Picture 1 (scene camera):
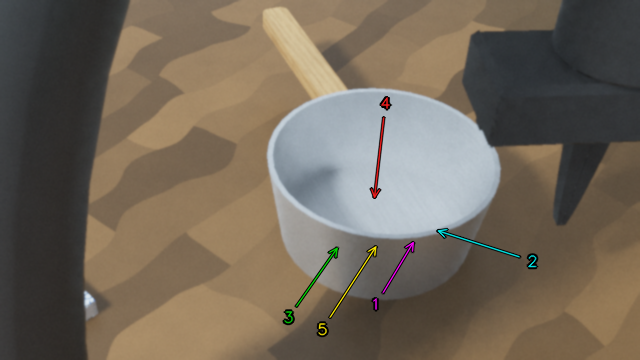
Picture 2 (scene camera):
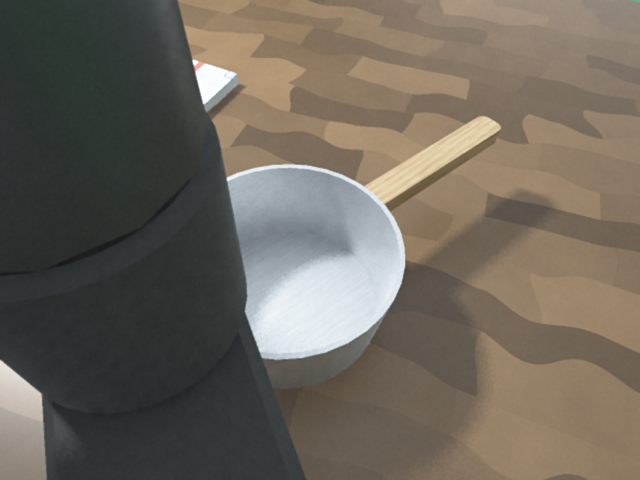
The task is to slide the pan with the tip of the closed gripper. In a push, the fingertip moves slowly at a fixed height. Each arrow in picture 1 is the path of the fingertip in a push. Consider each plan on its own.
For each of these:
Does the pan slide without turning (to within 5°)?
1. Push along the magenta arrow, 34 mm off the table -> No
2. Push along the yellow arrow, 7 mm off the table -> No
